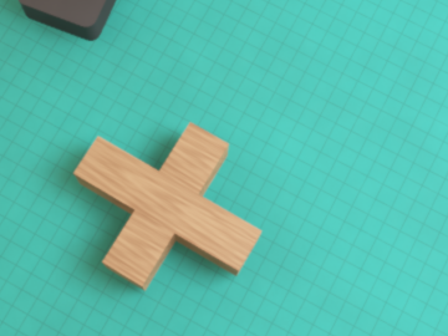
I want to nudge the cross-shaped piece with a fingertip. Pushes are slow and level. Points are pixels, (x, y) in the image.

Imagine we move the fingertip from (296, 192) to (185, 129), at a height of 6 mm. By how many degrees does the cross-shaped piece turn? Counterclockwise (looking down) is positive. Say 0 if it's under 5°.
36
